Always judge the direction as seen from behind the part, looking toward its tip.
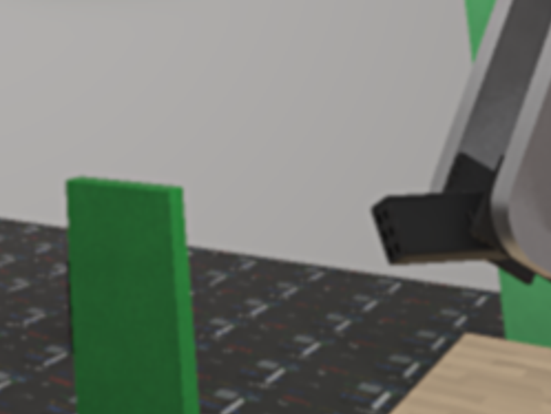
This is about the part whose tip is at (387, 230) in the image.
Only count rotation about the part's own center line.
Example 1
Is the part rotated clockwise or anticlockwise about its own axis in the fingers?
Clockwise

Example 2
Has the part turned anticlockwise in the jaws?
No
